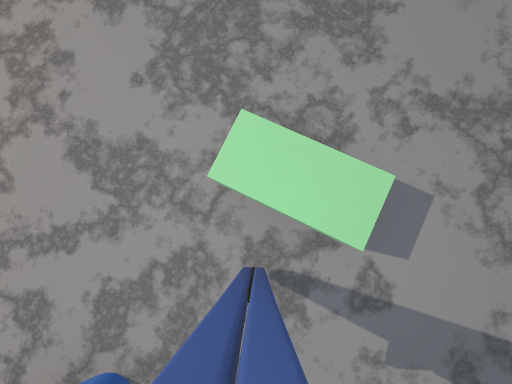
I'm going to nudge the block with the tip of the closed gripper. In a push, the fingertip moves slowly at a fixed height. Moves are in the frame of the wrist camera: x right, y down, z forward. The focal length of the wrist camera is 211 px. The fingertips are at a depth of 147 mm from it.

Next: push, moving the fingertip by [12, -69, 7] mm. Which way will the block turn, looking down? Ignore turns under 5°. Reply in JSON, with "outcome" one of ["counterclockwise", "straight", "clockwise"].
{"outcome": "clockwise"}
